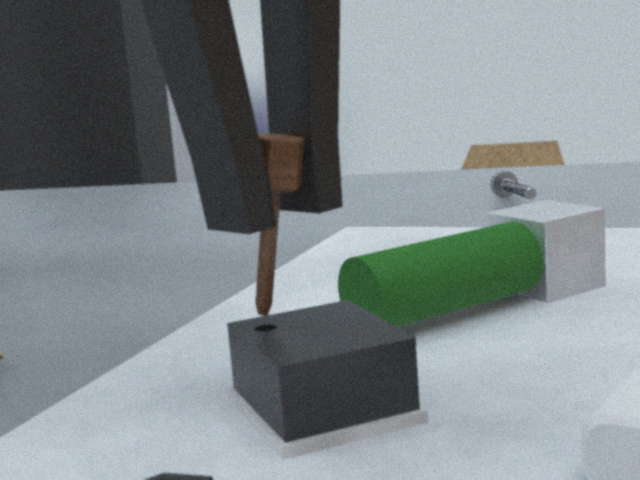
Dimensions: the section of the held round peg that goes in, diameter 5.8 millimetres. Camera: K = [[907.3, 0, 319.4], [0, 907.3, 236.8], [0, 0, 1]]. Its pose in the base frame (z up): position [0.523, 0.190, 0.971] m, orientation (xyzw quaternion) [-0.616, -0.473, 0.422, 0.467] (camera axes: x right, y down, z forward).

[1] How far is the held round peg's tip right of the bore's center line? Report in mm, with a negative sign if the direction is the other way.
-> -0.5

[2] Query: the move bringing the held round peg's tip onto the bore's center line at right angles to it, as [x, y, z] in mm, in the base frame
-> [4.7, -0.1, 0.0]

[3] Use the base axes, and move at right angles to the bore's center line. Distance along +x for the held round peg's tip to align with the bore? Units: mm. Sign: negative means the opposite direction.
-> 4.7

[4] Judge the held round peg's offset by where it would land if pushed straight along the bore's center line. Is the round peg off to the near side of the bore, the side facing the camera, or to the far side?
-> far

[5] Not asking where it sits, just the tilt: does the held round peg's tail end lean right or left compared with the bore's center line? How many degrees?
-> 9.3 deg right

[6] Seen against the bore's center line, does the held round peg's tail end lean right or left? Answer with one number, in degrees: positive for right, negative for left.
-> 9.3

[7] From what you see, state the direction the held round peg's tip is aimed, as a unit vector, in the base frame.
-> [-0.02, -0.16, -0.99]

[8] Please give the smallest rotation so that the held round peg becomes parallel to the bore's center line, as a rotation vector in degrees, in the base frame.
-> [9, -1, 0]
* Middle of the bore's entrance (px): (265, 327)
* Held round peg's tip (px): (262, 314)
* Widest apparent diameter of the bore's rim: 24 px
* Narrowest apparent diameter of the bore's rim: 7 px
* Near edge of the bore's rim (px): (266, 331)
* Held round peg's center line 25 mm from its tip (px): (268, 239)
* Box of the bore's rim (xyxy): [253, 324, 277, 331]
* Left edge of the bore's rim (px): (253, 329)
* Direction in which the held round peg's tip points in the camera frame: [-0.08, 0.98, 0.20]
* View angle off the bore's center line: 72.6 deg
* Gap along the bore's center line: 3.4 mm
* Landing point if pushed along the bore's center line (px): (263, 323)
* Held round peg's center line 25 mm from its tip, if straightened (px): (255, 239)
